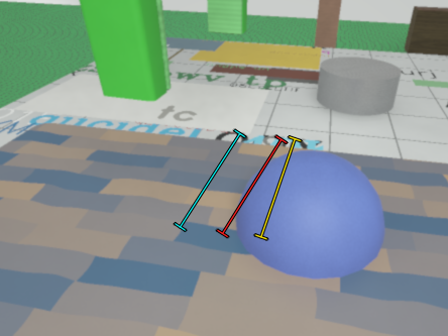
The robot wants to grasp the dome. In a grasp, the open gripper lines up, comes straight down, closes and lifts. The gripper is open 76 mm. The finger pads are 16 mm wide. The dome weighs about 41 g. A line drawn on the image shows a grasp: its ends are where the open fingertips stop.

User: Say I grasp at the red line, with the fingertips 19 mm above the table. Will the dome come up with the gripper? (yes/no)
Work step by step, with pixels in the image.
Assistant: Open fingertips: [222, 233] and [281, 139]
Way in: clear.
The fingers overlap it by 9 mm from their tips.
They meet a corner or a slope.
That's too steep for friction to hold.
Answer: no
